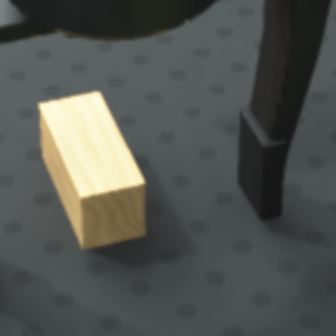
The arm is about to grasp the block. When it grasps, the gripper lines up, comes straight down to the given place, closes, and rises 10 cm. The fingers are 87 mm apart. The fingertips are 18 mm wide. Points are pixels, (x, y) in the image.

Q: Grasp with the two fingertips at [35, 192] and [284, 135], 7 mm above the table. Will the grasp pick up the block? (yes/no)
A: yes
